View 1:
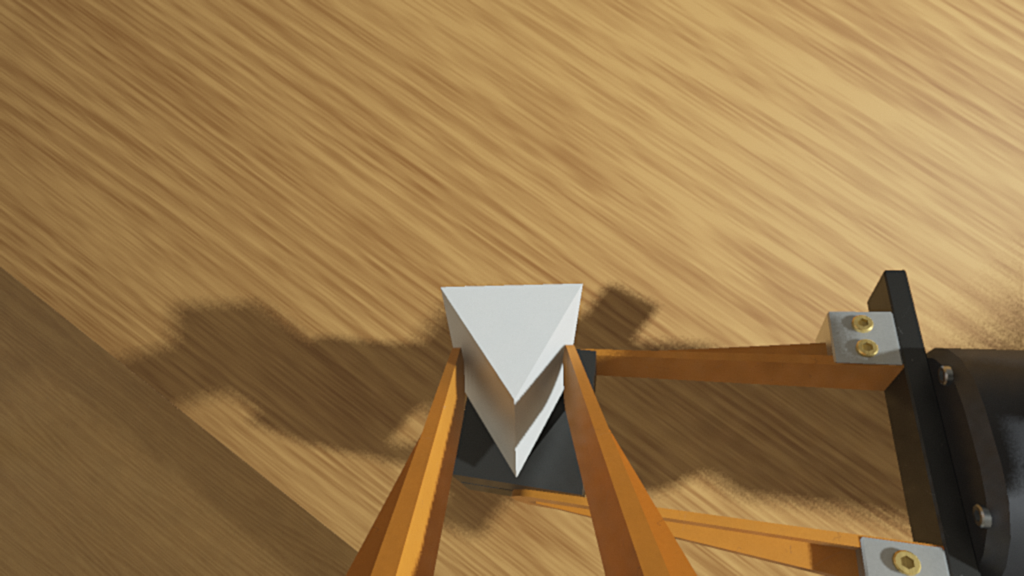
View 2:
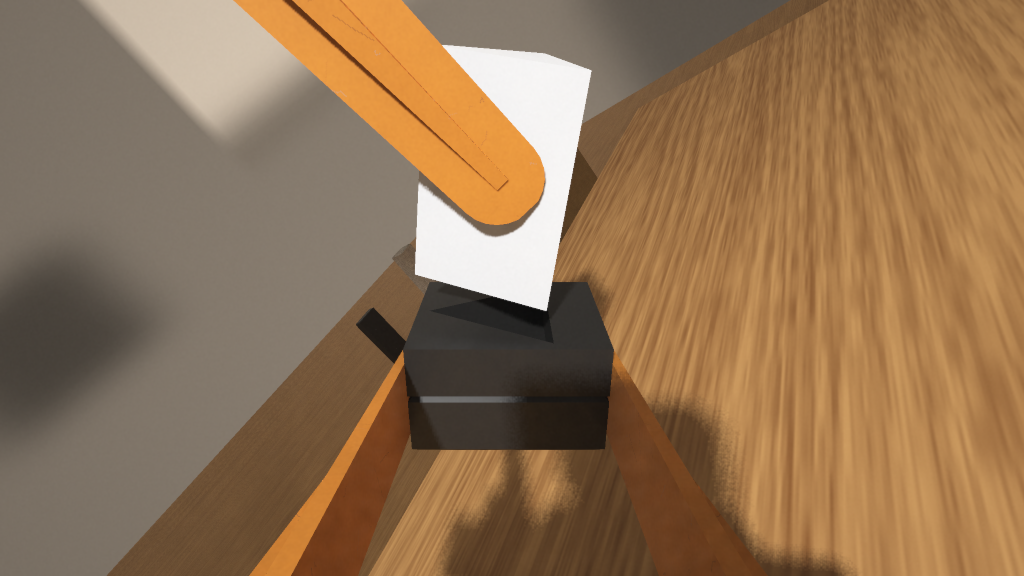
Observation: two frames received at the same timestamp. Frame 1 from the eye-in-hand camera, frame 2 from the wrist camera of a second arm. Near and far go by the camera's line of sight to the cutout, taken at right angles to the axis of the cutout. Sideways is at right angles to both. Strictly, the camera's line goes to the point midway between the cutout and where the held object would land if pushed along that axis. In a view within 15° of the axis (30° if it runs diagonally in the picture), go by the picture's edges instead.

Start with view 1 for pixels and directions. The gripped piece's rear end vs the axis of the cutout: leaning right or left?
Right

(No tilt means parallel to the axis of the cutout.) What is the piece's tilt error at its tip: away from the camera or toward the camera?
The tip is off by 3° toward the camera.

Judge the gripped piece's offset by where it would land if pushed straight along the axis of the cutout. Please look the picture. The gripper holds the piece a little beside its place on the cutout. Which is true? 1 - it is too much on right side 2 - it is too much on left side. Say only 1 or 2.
2

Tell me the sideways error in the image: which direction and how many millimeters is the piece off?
Left, 3.6 mm

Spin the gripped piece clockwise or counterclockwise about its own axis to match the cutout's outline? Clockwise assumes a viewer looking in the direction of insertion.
Clockwise

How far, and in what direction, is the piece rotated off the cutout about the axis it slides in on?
12 degrees counterclockwise

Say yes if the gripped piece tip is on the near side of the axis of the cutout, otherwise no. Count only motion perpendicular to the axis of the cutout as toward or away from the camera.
Yes

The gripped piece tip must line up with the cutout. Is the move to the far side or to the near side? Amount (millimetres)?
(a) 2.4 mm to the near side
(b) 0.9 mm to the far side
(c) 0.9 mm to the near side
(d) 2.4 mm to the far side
d
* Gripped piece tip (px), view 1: (514, 412)
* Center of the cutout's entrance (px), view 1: (526, 409)
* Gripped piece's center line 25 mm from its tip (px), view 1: (513, 374)
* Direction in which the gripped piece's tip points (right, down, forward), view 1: [0.02, 0.60, 0.80]
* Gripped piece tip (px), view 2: (492, 276)
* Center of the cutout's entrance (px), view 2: (508, 310)
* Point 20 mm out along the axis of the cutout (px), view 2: (508, 235)
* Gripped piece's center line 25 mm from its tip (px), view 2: (504, 179)
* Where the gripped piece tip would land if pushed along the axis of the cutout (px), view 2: (493, 307)
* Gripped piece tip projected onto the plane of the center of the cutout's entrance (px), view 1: (518, 421)

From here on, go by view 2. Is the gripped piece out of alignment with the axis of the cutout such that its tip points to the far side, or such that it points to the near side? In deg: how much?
6° to the far side

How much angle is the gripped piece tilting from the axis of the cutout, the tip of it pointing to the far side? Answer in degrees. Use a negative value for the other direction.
+6
